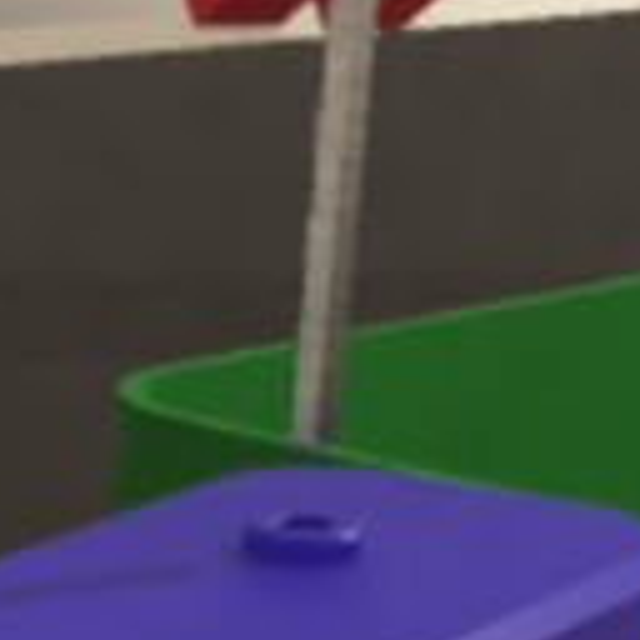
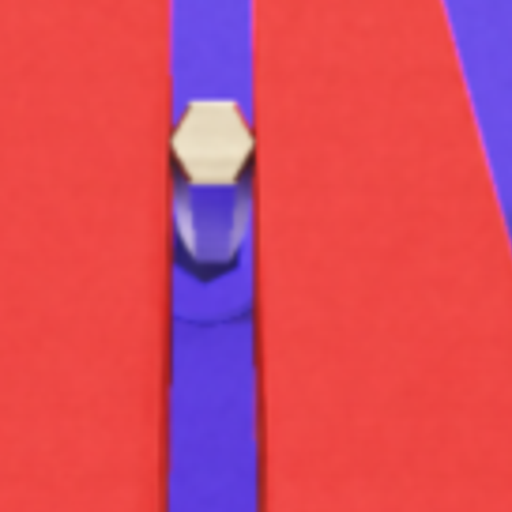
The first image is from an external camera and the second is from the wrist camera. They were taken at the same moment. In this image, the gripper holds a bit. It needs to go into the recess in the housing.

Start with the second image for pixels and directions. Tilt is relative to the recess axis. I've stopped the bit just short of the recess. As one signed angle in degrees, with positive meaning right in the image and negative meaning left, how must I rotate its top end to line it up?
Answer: 2°

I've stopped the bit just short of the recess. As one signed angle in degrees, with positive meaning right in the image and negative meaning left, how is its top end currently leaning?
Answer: -2°

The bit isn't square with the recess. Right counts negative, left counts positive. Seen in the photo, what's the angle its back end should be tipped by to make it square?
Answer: -2°
